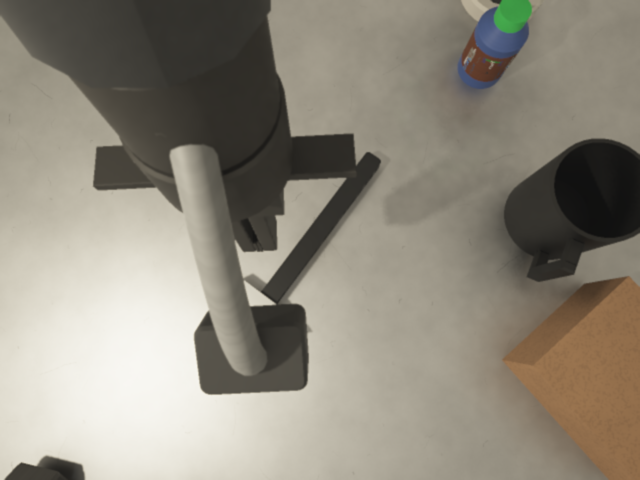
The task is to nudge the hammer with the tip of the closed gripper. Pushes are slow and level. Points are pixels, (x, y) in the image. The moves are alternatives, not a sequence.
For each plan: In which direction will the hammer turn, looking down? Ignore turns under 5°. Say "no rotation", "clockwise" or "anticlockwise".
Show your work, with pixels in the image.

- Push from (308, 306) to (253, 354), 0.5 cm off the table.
Center of mass: (268, 294)
Looking along the push, its line passes 3.3 cm left of the center of mass.
Pushing on the left turns it clockwise.
Answer: clockwise

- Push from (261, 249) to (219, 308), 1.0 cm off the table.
Center of mass: (268, 294)
Looking along the push, its line passes 3.1 cm right of the center of mass.
Pushing on the right turns it counterclockwise.
Answer: anticlockwise
